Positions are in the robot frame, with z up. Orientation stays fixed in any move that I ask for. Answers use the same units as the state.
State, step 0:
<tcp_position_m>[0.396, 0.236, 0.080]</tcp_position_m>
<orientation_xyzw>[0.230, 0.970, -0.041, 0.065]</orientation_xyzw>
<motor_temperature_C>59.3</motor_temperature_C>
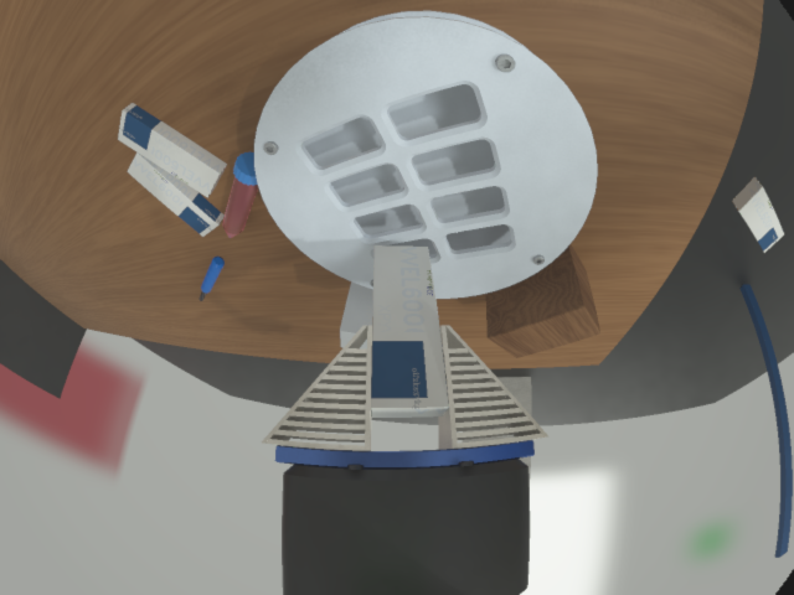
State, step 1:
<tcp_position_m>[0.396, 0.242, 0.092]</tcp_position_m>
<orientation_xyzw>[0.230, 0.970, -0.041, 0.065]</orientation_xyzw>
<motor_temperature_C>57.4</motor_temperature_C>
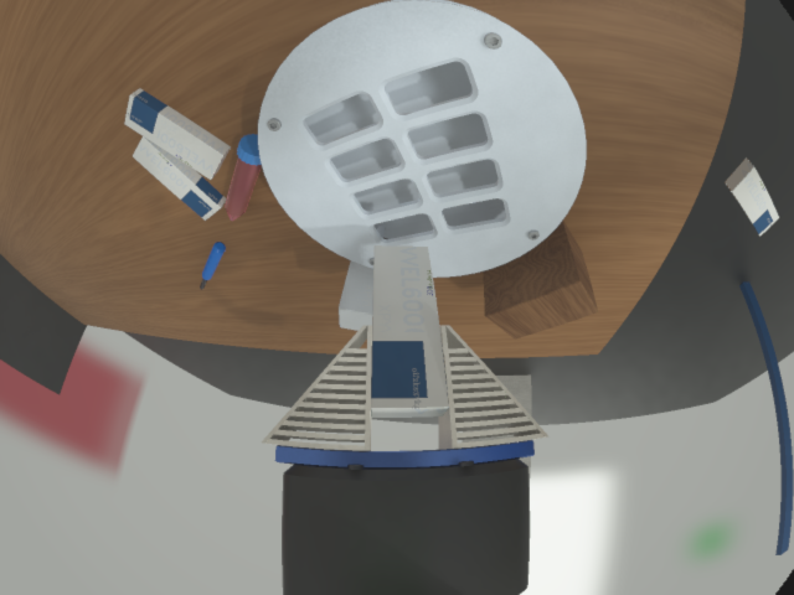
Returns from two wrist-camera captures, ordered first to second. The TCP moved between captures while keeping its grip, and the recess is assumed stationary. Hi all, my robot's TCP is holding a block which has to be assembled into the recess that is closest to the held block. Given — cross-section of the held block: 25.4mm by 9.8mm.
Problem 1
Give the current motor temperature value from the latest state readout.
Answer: 57.4 C
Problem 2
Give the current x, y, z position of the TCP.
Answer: [0.396, 0.242, 0.092]
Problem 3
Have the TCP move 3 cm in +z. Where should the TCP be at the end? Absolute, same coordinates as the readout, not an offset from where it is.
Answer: [0.396, 0.242, 0.122]
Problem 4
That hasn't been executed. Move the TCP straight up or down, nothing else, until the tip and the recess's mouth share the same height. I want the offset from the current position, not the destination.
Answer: [0.000, 0.000, -0.016]
